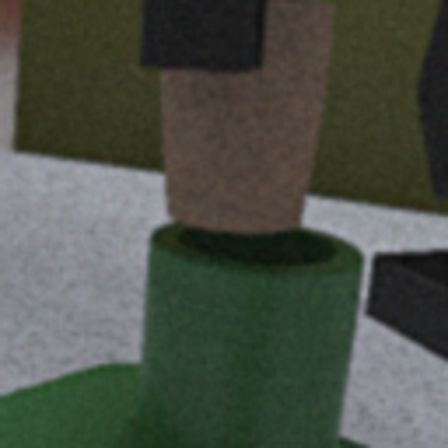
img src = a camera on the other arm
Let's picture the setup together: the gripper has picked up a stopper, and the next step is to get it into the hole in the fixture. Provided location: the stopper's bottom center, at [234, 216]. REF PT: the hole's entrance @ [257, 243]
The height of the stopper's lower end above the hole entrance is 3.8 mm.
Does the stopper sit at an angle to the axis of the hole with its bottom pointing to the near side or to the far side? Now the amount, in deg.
1° to the near side
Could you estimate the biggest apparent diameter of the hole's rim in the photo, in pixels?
161
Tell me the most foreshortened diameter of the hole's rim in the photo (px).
40
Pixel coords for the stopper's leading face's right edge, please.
[301, 221]
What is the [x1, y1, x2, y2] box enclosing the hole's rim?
[177, 223, 337, 266]
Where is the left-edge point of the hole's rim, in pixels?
[177, 234]
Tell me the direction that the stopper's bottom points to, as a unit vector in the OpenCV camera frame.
[-0.07, 0.98, 0.21]
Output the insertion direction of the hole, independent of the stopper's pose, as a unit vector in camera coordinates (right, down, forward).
[-0.09, 0.97, 0.22]
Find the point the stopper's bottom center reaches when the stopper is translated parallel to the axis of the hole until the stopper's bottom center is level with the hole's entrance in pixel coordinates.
[231, 241]
